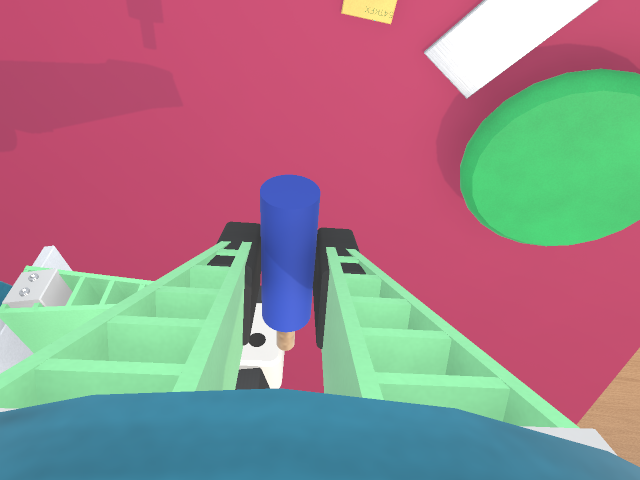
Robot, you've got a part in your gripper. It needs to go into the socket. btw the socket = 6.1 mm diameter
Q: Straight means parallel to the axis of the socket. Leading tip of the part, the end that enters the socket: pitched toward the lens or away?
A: Toward the lens
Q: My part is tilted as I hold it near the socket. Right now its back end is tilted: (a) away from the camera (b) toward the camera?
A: a
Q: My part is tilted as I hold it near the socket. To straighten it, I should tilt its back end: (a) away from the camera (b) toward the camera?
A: b
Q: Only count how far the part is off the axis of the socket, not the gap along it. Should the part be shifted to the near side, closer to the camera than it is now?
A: No
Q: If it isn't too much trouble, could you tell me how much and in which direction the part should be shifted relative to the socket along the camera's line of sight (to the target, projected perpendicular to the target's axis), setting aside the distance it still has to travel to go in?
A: 8.7 mm away from the camera
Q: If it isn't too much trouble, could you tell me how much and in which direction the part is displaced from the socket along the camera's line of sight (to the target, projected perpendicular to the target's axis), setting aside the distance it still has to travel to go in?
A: 8.7 mm toward the camera
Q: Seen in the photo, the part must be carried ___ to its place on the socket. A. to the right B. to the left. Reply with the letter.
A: B
